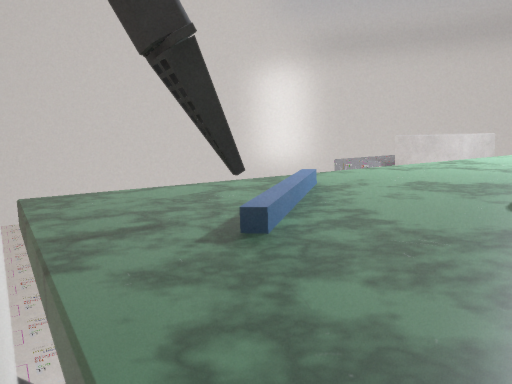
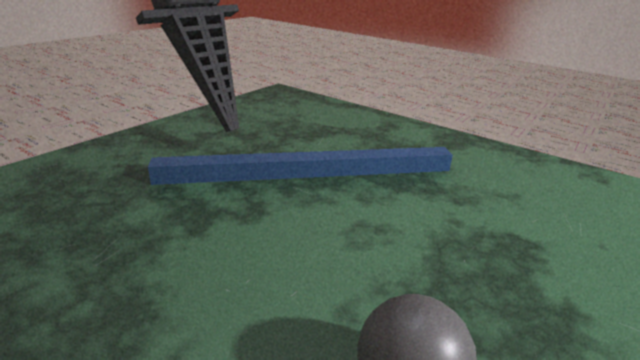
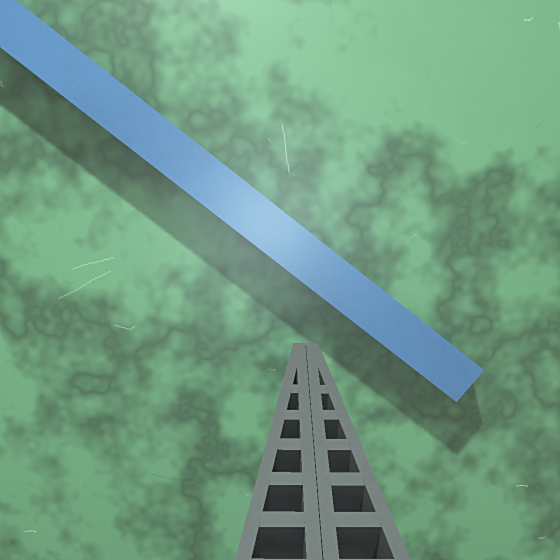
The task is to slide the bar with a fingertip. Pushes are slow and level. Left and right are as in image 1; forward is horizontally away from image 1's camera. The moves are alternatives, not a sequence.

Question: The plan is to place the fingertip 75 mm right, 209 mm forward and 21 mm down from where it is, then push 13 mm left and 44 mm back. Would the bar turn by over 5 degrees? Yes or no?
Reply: No

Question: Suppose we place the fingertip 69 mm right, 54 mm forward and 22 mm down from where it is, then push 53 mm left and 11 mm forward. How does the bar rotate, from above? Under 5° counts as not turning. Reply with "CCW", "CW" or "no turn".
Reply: CCW

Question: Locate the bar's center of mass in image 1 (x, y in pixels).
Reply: (290, 191)

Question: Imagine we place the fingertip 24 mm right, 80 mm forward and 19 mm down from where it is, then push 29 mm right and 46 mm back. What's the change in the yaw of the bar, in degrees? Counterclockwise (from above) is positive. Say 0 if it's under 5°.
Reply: 0

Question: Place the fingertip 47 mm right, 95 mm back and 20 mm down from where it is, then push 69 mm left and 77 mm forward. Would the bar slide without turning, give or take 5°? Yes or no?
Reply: No

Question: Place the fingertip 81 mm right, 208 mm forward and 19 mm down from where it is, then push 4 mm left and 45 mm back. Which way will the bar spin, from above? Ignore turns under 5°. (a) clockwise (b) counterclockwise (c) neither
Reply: c
